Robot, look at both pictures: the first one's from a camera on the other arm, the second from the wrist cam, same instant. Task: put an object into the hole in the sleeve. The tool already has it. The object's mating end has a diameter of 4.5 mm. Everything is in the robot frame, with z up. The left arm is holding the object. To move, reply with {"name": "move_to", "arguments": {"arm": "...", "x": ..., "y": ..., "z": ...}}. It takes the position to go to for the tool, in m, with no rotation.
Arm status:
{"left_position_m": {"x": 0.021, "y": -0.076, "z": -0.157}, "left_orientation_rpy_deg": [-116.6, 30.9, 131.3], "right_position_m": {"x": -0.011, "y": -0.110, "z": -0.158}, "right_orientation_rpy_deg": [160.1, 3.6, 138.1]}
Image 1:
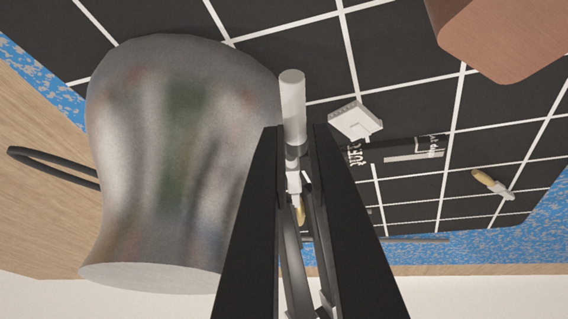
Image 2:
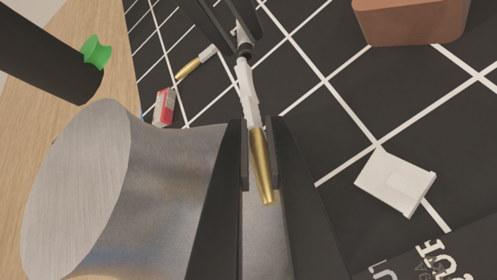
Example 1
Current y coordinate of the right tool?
-0.110
